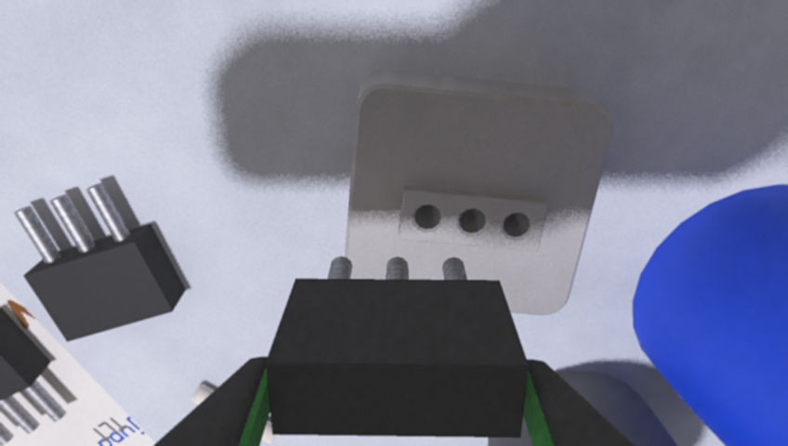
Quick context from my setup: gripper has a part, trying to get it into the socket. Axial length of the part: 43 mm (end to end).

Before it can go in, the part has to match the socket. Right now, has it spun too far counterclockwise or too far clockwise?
counterclockwise
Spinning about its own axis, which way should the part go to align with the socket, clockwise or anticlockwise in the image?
It should go clockwise.
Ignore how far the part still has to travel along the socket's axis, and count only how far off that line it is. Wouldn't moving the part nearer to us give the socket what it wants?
No
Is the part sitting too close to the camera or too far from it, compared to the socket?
Too close
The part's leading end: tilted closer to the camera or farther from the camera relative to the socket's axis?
Farther
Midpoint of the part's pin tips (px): x=397, y=266
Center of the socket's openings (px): x=472, y=222
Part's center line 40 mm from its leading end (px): x=396, y=387
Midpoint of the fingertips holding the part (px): x=396, y=369
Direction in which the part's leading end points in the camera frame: [0.01, -0.37, 0.93]
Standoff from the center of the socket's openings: 30.3 mm
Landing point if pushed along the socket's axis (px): x=395, y=211
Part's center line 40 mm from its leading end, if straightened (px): x=402, y=394
